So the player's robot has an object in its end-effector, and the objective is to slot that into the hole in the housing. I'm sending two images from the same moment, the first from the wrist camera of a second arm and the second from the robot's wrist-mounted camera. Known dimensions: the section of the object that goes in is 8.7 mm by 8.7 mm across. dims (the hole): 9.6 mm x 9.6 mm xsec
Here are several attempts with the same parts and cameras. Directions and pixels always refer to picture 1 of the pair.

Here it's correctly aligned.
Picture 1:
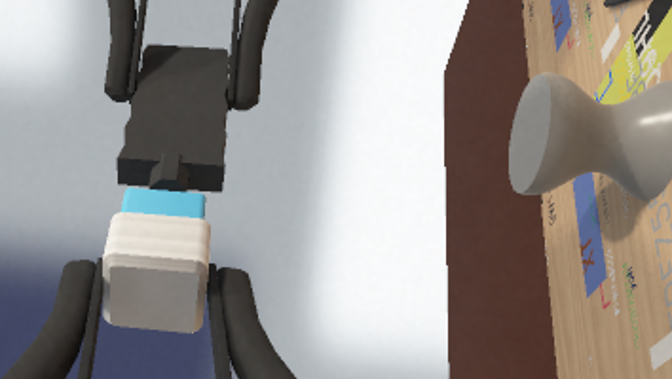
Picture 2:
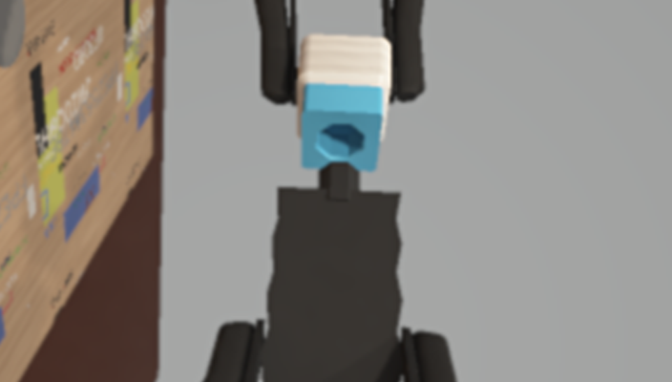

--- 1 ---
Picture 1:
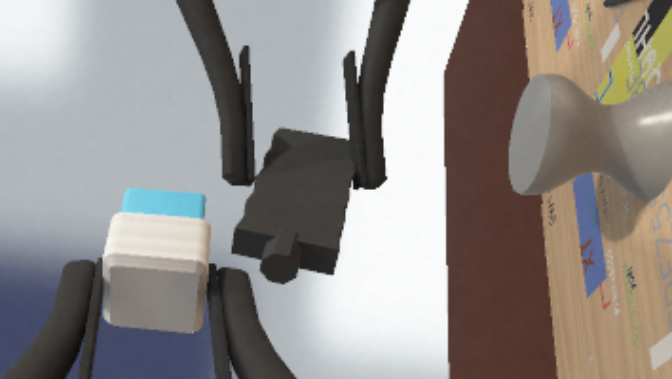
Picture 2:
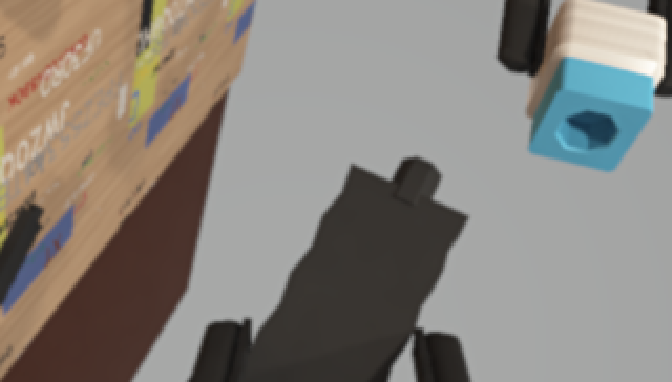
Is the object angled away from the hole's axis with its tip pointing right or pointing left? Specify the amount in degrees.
left, 12 degrees
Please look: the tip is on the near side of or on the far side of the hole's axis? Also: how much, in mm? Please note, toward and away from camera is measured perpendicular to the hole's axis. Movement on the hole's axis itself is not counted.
far side, 17.3 mm

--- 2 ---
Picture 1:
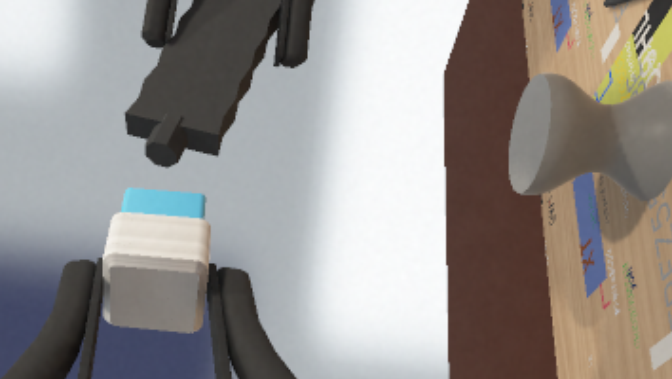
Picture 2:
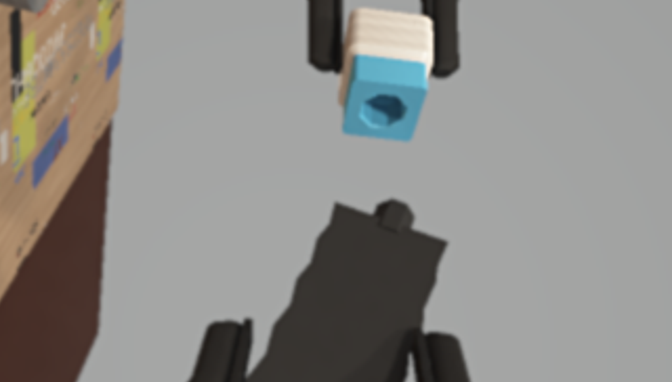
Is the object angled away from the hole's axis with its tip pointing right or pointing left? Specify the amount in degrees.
left, 15 degrees
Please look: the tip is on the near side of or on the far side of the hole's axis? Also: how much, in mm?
far side, 2.4 mm
